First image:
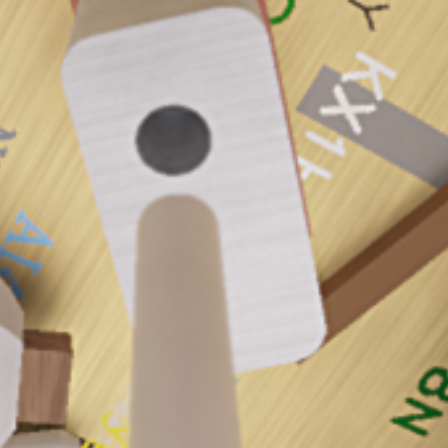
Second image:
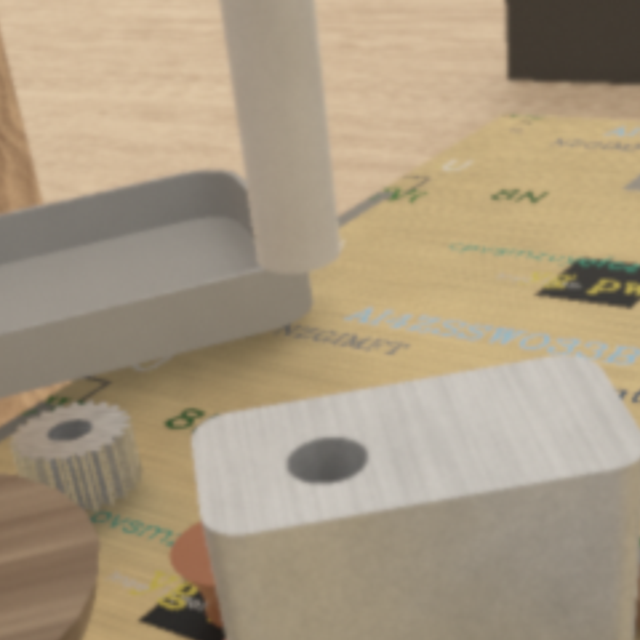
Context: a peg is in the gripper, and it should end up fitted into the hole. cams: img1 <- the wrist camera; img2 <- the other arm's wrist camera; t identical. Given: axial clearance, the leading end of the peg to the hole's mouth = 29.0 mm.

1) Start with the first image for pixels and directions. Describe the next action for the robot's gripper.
It's lined up and straight, so slide it straight in.
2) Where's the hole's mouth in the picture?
x=173, y=140
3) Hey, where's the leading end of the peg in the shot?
x=178, y=231
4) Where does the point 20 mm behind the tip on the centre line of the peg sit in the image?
x=180, y=318
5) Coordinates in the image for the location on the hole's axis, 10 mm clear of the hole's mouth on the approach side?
x=174, y=168
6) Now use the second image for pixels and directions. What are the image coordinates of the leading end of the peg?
x=299, y=254
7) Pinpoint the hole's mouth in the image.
x=327, y=460
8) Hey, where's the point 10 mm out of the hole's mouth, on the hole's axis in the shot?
x=318, y=394
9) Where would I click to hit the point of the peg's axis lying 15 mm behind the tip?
x=283, y=126
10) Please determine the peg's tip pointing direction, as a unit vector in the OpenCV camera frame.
[0.12, 0.75, 0.65]
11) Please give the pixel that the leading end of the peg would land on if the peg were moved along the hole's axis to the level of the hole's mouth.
x=325, y=459
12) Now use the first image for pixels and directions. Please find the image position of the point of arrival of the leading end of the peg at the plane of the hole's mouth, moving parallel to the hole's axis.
x=175, y=139
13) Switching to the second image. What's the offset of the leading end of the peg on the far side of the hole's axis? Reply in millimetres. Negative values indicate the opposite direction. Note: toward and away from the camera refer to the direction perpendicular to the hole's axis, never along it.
+0.2
